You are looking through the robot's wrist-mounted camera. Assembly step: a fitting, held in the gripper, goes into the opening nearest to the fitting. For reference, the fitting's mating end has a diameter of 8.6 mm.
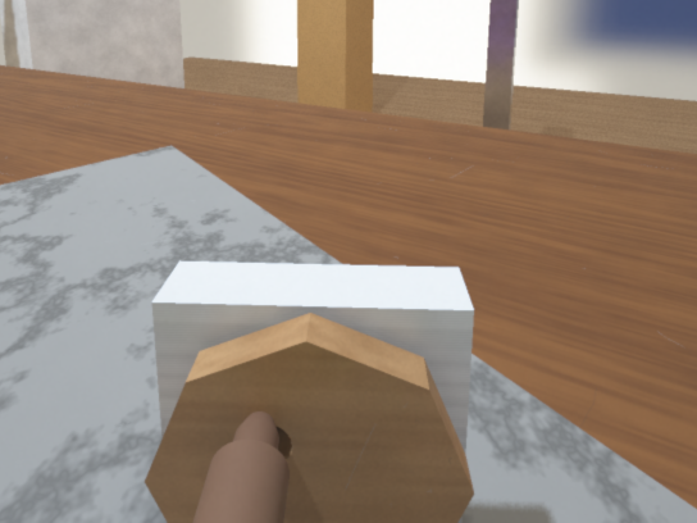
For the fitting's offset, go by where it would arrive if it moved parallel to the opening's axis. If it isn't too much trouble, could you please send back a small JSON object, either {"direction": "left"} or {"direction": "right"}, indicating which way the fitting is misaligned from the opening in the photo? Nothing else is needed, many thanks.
{"direction": "left"}

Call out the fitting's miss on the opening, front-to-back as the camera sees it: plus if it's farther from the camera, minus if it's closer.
-5.0 mm
